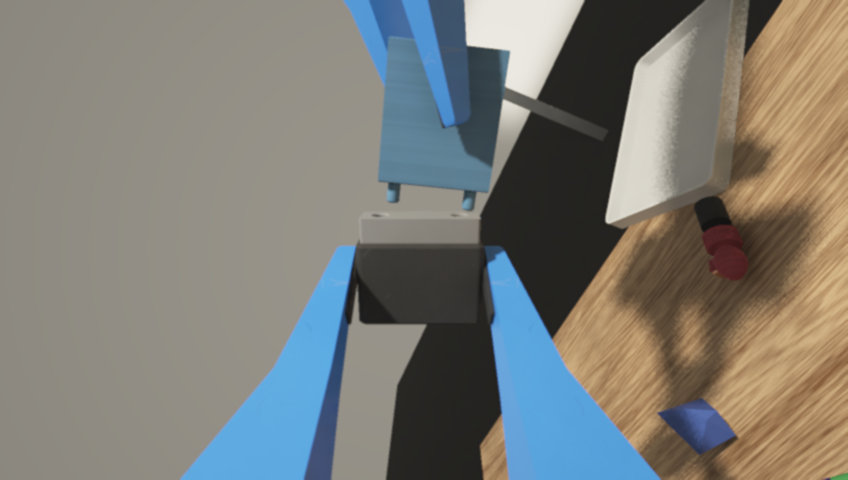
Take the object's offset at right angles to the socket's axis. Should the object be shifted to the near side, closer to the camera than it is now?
Yes
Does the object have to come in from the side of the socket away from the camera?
Yes
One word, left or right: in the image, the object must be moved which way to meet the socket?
left
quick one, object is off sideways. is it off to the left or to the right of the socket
to the right
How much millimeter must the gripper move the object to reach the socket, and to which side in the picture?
3.5 mm to the left
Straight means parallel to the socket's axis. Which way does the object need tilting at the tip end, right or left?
Right
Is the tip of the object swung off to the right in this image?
No.
